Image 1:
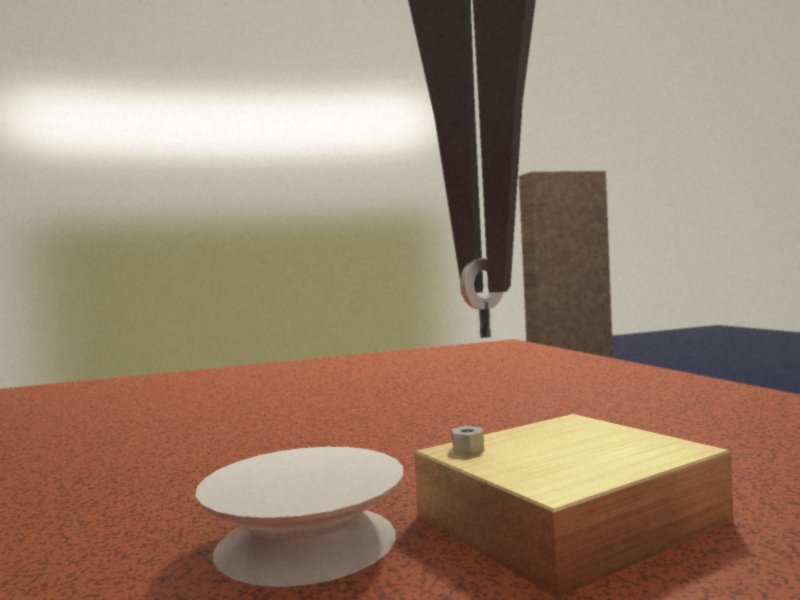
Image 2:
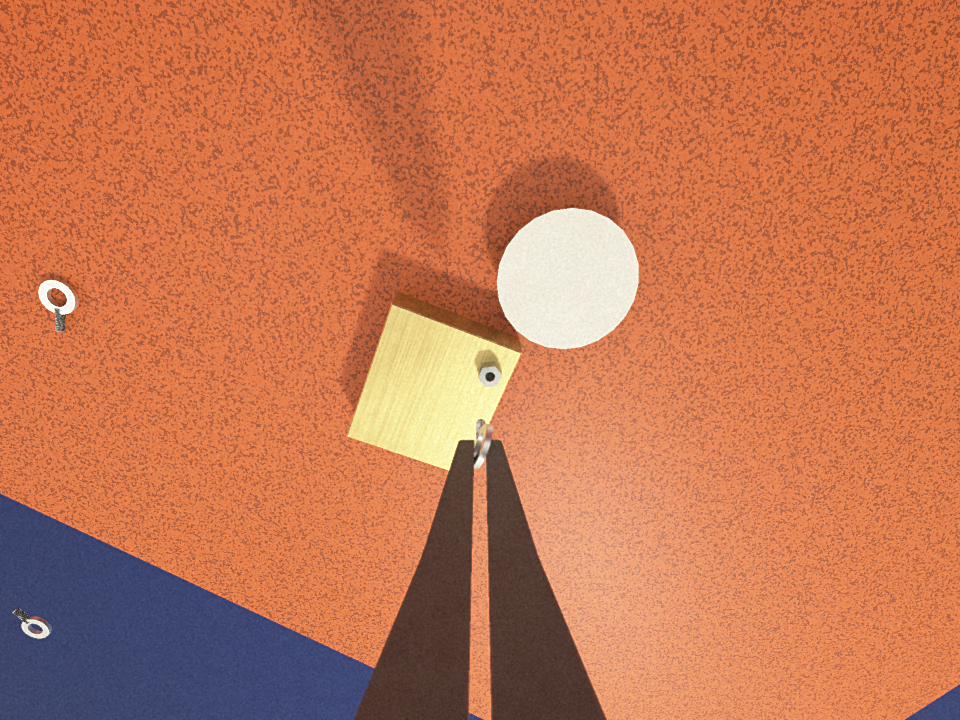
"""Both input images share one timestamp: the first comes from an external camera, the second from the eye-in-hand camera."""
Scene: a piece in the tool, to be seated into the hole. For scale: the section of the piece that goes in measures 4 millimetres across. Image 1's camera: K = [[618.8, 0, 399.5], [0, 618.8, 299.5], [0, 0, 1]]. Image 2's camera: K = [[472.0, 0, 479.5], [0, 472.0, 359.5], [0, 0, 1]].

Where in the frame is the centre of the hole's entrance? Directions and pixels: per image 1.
(467, 430)
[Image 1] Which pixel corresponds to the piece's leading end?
(485, 337)
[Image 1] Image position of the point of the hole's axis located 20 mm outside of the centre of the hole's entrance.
(464, 369)
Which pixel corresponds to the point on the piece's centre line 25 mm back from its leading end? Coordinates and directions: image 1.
(481, 260)
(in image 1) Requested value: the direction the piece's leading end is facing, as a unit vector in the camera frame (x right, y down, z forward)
[0.06, 1.00, 0.05]
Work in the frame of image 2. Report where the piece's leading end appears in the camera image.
(481, 422)
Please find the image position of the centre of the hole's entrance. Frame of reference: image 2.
(490, 376)
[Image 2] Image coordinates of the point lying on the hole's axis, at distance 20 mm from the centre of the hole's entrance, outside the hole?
(491, 395)
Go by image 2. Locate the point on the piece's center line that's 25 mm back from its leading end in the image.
(481, 457)
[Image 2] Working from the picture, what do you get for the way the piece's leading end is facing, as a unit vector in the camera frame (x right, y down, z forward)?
[0.00, -0.36, 0.93]
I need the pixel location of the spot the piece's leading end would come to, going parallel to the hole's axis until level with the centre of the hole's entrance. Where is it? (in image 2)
(480, 391)
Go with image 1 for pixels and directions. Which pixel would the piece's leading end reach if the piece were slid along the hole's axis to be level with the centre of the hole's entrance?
(489, 426)
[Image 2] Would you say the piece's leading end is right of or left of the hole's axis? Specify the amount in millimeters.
left, 4 mm
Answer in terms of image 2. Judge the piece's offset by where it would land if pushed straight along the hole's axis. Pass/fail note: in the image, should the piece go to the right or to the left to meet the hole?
To the right
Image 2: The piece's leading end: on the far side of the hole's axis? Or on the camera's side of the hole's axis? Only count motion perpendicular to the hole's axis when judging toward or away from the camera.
far side
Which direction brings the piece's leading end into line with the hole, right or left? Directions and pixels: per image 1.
left
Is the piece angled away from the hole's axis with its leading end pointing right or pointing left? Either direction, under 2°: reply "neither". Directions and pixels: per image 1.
neither
